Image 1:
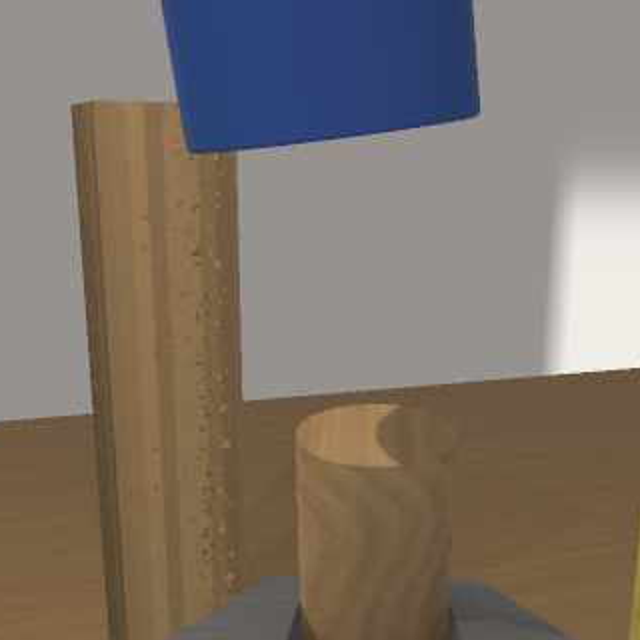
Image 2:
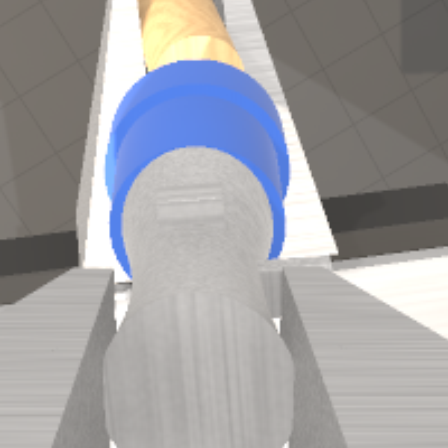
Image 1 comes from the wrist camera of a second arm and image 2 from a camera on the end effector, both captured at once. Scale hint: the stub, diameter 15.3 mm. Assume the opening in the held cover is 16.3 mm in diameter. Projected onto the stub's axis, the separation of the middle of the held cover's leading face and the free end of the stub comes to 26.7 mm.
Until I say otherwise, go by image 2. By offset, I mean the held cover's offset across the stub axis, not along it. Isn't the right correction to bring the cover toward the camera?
No

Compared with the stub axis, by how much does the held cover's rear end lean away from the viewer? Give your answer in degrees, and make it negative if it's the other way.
-7

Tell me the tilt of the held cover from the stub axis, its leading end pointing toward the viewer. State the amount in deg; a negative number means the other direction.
-7

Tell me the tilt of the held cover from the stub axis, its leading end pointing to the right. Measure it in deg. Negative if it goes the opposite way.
6

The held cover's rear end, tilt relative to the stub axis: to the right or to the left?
Left
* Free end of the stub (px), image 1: (376, 433)
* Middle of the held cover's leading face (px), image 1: (333, 134)
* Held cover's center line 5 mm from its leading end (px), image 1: (325, 70)
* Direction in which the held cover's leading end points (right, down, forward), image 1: [0.12, 0.92, 0.36]
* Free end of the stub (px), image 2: (198, 80)
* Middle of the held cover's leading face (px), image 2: (196, 142)
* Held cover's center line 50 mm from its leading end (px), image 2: (197, 304)
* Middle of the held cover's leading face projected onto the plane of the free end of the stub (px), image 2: (175, 75)
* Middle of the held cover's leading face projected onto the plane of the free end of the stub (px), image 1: (336, 427)
